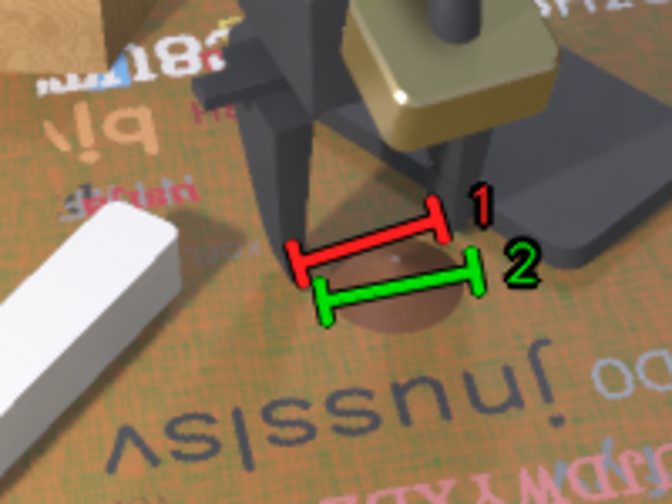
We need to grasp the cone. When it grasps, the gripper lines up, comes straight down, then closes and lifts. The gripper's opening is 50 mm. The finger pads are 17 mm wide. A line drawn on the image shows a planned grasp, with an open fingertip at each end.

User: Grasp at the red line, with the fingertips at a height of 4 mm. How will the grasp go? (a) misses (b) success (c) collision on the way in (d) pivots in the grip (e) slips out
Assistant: e
